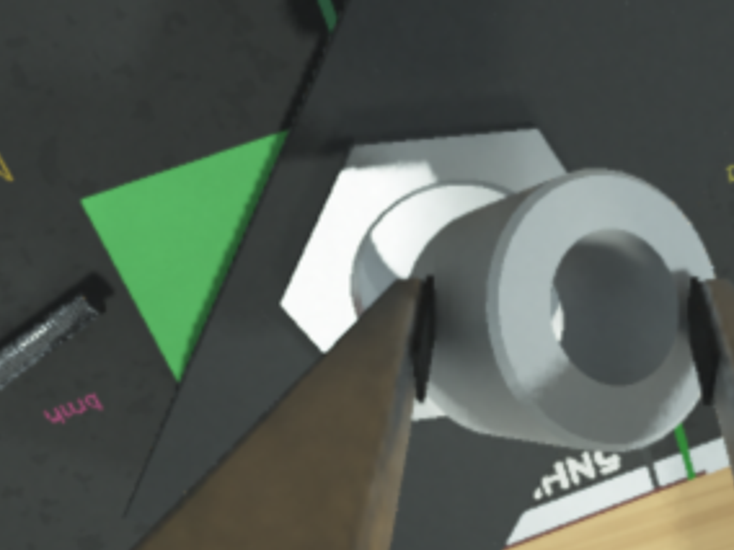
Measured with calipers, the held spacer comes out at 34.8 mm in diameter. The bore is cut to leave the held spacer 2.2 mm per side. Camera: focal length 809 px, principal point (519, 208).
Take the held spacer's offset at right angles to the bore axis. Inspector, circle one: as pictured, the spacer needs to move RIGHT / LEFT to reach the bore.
Left
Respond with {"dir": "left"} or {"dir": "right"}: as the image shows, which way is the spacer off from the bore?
{"dir": "right"}
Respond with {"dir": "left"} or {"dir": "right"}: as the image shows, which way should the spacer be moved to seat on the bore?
{"dir": "left"}
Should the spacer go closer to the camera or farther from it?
Farther
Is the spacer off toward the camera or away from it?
toward
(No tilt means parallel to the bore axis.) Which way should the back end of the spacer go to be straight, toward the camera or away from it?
Away from the camera, by 22°.
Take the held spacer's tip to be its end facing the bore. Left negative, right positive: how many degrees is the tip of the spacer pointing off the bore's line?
-26°
